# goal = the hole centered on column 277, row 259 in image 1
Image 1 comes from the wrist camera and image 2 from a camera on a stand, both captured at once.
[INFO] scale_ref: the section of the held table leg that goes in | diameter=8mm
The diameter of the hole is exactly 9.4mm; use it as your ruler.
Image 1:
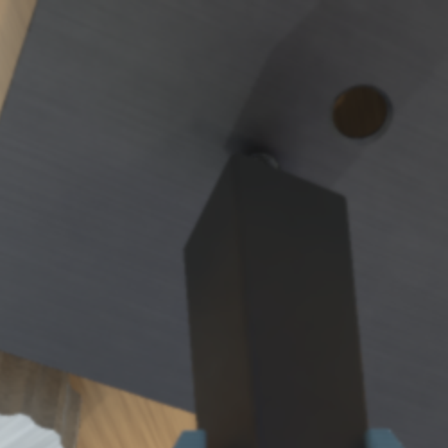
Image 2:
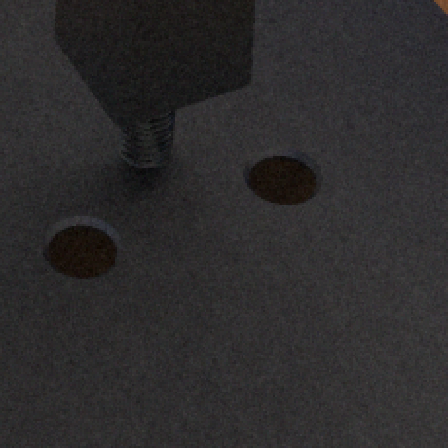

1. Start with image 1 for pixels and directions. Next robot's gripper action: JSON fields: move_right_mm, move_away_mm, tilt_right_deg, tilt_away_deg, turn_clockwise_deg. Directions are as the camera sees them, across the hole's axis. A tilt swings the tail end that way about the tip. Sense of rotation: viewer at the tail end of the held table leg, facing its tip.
{"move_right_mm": 1.9, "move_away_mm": 19.3, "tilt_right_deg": 0, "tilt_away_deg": 0, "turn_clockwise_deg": 0}
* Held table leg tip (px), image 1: x=259, y=172
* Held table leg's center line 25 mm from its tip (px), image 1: x=265, y=249
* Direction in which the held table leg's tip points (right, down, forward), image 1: [0.00, -0.67, 0.74]
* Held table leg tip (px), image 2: x=145, y=149
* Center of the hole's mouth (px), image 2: x=82, y=246
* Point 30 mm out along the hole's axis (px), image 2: x=88, y=88
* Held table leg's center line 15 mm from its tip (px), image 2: x=150, y=73
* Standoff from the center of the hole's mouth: 1.3 mm
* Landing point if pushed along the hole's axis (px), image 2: x=144, y=156
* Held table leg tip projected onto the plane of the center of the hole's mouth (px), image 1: x=258, y=169
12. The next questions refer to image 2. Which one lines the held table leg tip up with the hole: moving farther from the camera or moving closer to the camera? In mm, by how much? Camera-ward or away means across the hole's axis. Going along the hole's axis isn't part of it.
17.7 mm closer
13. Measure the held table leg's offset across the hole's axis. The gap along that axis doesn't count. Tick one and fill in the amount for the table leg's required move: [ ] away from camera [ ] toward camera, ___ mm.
Toward camera, 17.7 mm
